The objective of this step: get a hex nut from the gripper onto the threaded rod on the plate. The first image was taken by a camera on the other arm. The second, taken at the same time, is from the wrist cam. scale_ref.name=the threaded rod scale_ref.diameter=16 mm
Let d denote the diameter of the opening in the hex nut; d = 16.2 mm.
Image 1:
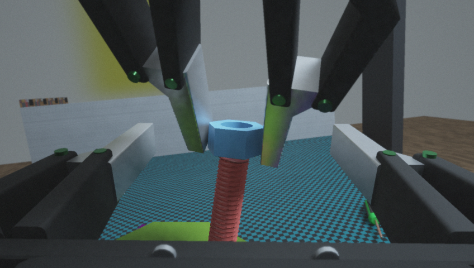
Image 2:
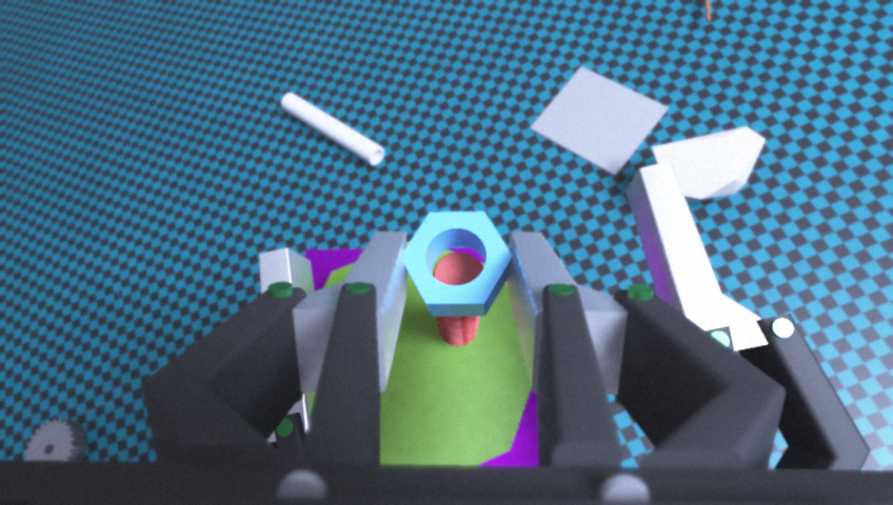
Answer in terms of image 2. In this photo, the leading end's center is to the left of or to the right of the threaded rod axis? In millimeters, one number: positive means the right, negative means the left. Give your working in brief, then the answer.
Leading end at (459, 272), threaded rod at (459, 275)
Gap along the axis ≈ 2.8 mm
Pushed straight on, it lands at (459, 275)
Its miss has a component of 0.0 px to the right
Scale that way ≈ 3.43 px/mm
Offset = 0.0 / 3.43 = 0.0 mm
=> 0.0

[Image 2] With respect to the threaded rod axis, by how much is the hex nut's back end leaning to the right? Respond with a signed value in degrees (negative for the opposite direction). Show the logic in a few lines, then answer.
Leading end at (459, 272)
10 mm back along its center line: (456, 260)
If it were straight, that would be at (460, 260)
The difference has a component of 3.0 px to the left
At about 3.71 px/mm, that's 3.0 / 3.71 = 0.8 mm
Its back end leans asin(0.8 / 10) = 5° that way, so its leading end points to the right
=> -5

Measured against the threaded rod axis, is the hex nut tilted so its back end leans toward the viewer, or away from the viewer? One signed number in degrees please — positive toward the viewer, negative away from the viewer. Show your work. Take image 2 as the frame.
If it were straight, the hex nut would be seen about 20° from end-on
It's seen about 19° from end-on
Its back end leans 20 - 19 = 1° toward the viewer, so its leading end points away from the viewer
=> +1
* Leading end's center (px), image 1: (235, 151)
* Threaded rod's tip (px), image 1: (234, 156)
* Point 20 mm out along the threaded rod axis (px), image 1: (239, 117)
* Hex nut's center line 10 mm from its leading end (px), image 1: (236, 131)
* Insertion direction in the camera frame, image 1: [-0.14, 0.97, 0.21]
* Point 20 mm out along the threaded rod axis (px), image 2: (460, 250)
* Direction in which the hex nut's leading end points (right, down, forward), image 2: [0.09, 0.35, 0.93]
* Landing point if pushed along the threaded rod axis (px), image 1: (234, 156)
